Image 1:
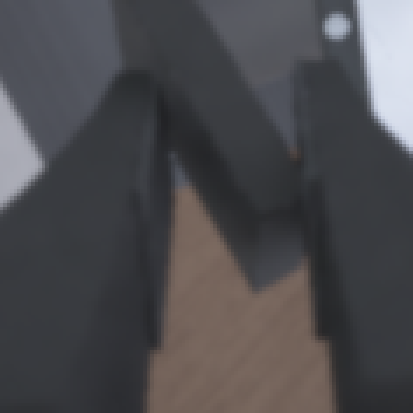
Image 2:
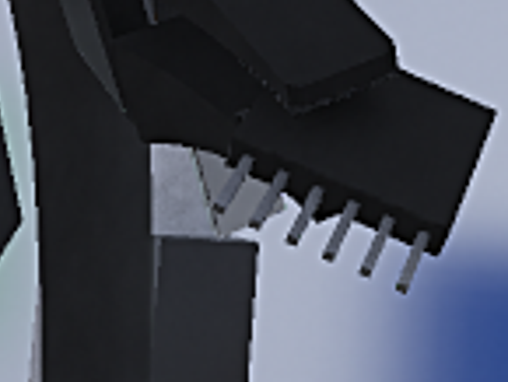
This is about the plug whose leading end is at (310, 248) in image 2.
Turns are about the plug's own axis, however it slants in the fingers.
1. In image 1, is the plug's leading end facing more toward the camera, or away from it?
Away
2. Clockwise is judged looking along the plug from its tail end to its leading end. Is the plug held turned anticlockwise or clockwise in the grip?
Anticlockwise
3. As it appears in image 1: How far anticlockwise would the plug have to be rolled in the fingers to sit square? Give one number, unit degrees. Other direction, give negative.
-27
